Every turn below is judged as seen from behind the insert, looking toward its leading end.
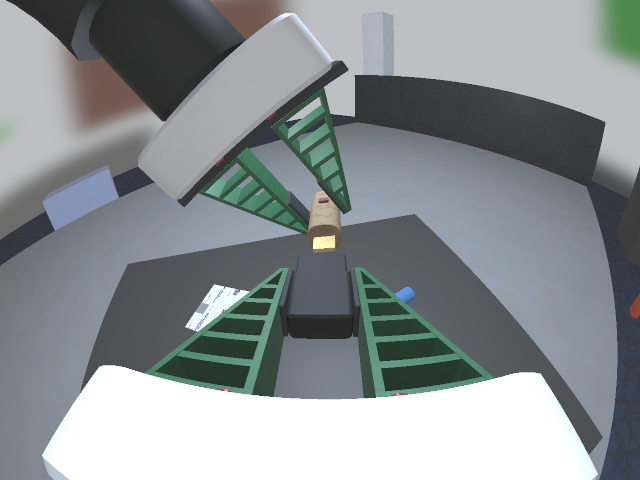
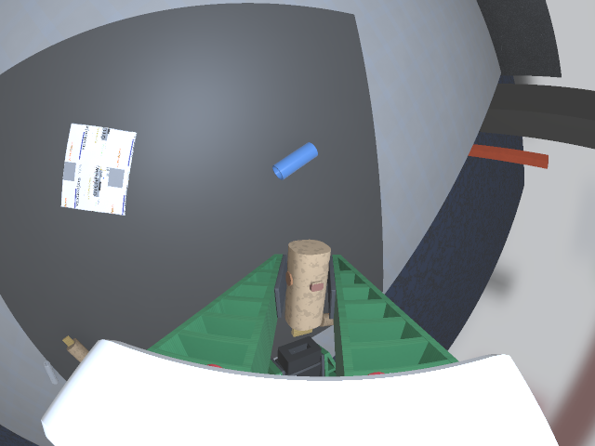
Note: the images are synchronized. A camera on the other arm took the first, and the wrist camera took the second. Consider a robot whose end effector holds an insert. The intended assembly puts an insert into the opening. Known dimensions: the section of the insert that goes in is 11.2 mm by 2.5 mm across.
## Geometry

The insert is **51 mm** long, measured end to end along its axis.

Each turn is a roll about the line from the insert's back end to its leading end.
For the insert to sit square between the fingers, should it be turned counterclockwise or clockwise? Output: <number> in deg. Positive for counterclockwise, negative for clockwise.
-29
